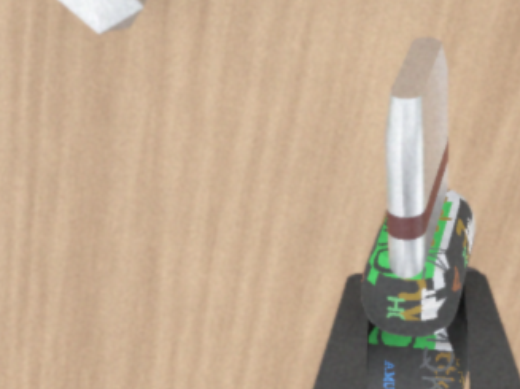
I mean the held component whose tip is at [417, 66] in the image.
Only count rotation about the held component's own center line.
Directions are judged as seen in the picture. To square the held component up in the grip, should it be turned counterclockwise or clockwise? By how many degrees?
counterclockwise, 11 deg

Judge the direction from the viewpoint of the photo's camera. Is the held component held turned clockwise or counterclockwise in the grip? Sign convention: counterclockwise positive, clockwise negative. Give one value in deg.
-11

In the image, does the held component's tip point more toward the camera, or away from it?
toward
